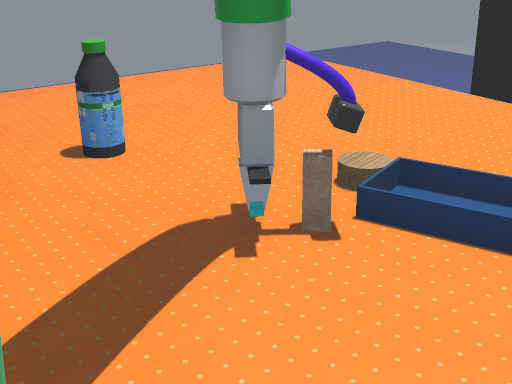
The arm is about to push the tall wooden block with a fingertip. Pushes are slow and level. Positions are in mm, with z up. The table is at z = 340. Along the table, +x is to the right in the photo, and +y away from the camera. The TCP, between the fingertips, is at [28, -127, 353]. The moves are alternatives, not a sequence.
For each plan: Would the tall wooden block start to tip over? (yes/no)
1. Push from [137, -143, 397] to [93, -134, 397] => yes
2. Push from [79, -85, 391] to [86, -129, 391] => yes
